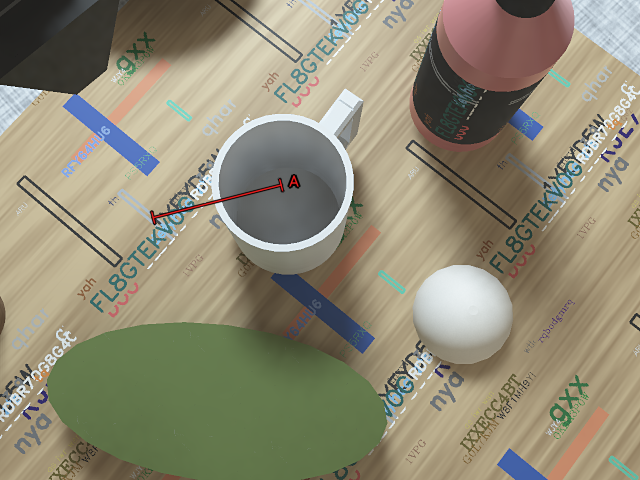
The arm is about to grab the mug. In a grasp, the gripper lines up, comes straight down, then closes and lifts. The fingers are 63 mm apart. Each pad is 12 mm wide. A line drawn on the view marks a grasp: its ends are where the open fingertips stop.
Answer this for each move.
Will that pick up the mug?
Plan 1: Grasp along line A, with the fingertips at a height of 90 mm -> No
